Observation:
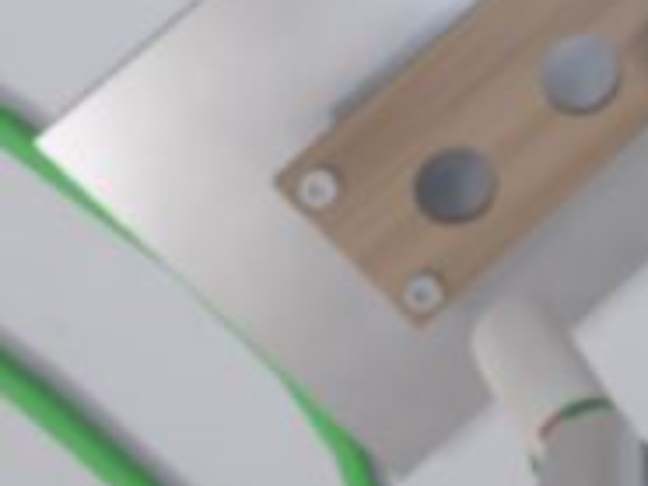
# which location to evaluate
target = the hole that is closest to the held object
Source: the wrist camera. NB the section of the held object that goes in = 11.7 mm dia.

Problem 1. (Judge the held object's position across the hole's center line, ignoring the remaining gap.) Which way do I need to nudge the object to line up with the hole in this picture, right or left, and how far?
Left, 4.0 mm

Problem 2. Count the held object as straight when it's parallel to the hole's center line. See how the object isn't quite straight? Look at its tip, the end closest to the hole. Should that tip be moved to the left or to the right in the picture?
Right

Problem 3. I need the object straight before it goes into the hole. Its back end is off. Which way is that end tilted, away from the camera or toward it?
Away from the camera.
